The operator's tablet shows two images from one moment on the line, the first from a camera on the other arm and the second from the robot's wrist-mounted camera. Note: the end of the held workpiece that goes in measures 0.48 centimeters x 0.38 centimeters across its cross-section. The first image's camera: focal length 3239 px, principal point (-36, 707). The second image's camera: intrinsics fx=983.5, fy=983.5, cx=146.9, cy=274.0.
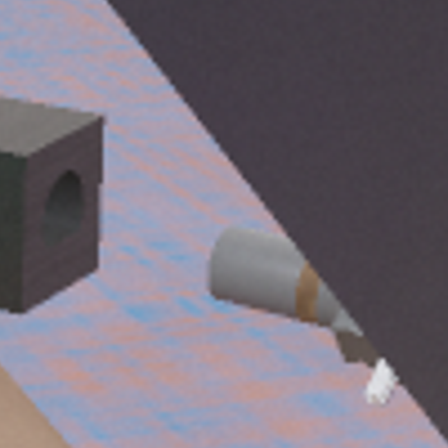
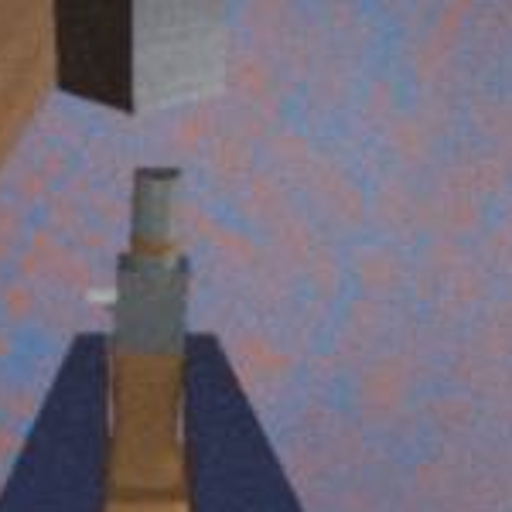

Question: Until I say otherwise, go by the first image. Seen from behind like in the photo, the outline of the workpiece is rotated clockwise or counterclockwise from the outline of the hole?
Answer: counterclockwise

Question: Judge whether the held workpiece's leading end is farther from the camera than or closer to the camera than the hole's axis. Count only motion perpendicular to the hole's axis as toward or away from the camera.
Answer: farther

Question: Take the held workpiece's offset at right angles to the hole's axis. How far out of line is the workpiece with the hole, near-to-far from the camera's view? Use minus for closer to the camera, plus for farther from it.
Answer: +5.2 mm

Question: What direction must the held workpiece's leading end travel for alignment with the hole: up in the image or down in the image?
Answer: up

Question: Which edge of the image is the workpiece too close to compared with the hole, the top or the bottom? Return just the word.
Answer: bottom

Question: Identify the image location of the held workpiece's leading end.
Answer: (224, 261)

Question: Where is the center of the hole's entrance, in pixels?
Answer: (63, 214)

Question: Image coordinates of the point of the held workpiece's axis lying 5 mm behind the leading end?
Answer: (295, 279)

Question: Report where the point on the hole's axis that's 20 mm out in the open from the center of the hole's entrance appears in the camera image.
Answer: (355, 271)

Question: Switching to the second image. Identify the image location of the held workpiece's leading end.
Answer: (158, 171)

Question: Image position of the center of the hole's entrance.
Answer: (140, 91)

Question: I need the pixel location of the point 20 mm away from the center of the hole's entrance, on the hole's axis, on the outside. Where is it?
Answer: (142, 296)

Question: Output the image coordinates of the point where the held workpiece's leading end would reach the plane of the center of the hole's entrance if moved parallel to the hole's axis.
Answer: (158, 76)

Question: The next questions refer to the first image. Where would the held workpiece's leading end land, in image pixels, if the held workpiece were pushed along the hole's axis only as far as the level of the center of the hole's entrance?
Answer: (95, 236)
